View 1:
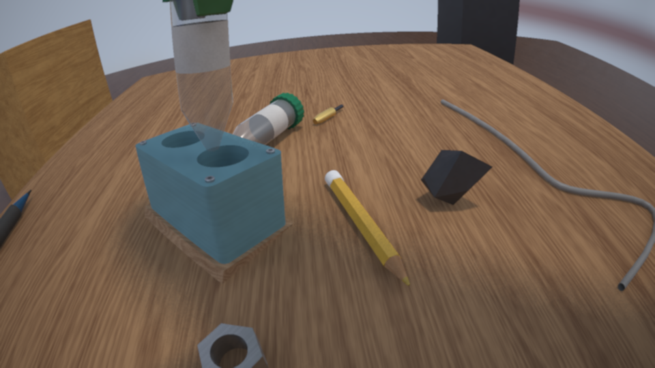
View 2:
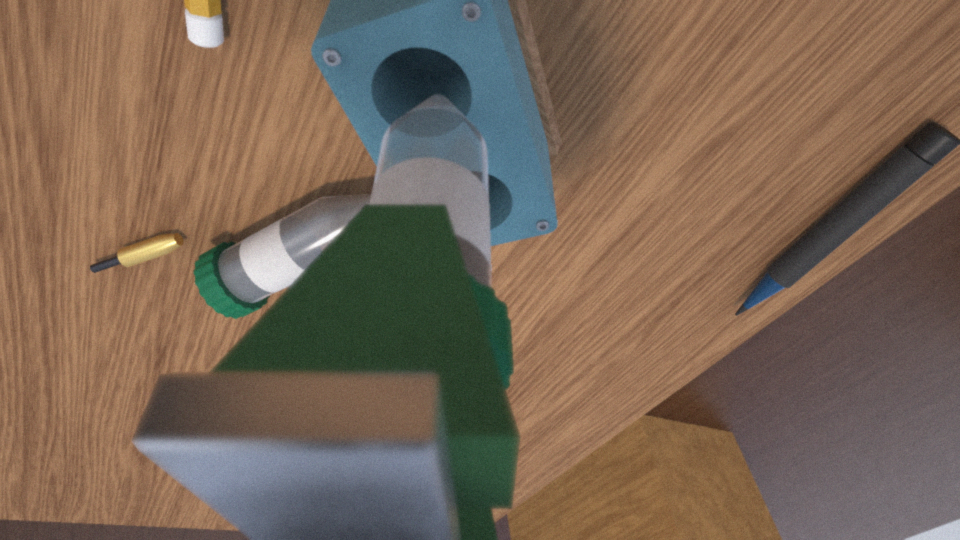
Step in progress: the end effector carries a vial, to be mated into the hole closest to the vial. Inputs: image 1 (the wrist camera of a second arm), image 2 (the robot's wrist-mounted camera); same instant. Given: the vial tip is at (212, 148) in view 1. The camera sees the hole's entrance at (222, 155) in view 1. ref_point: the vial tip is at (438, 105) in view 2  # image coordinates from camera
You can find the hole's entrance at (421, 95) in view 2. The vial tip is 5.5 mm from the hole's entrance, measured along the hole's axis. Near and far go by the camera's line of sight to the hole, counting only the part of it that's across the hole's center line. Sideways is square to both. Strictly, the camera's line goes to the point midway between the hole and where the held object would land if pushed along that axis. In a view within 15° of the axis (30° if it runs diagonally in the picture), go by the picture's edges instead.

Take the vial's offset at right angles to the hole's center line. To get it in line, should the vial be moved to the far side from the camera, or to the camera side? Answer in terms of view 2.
To the far side from the camera, 1 mm.
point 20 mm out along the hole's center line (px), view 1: (218, 121)
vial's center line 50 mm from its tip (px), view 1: (202, 56)
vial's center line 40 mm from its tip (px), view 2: (431, 194)
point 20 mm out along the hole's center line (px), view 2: (416, 135)
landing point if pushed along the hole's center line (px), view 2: (439, 94)
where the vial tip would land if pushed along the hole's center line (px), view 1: (214, 157)
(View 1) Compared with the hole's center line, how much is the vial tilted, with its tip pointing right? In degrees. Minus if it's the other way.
0
